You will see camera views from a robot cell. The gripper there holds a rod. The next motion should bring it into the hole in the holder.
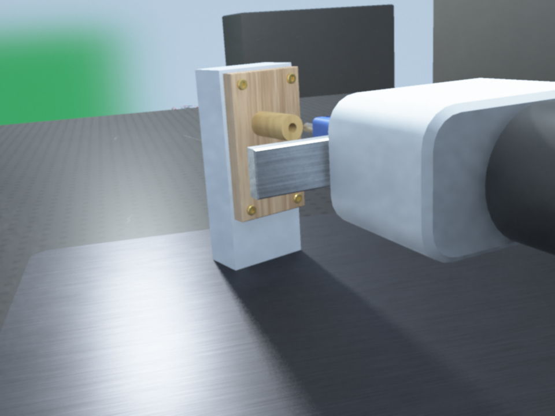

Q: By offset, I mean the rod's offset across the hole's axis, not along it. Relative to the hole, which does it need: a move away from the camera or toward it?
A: toward
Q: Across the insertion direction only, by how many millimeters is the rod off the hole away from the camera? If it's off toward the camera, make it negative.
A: +3 mm
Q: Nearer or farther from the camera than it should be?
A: farther
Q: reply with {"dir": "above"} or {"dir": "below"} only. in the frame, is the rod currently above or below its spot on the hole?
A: {"dir": "above"}
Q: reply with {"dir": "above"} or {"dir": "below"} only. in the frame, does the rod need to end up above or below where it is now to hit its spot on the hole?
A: {"dir": "below"}
